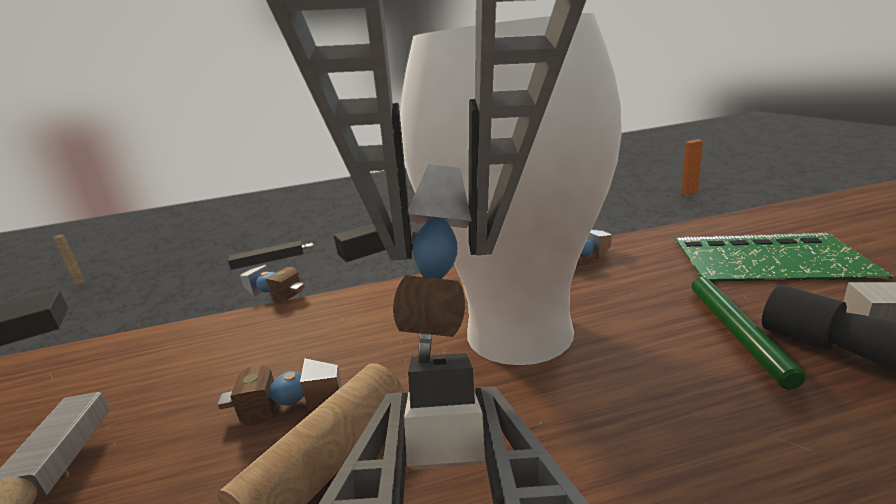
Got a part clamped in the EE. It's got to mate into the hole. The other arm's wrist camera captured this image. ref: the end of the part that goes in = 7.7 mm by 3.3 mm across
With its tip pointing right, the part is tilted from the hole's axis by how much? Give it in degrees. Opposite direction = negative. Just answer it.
-10
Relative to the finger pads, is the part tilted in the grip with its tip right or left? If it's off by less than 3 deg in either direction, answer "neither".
Left
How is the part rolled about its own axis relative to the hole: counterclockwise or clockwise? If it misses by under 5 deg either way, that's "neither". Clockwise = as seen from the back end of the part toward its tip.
neither
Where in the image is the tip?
(423, 360)
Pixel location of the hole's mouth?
(439, 361)
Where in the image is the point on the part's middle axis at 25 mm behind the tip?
(433, 269)
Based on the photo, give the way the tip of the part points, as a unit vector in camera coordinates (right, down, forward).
[-0.11, 0.99, -0.07]
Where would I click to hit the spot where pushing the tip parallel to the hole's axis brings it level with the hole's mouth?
(423, 362)
